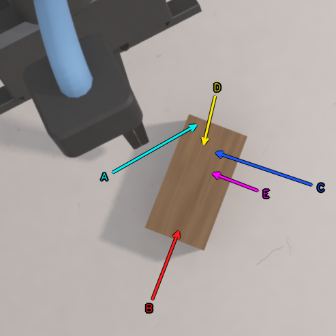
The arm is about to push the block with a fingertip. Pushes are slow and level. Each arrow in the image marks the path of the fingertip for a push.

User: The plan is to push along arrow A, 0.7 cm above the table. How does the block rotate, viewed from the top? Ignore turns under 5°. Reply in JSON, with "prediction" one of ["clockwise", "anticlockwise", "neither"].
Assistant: {"prediction": "clockwise"}
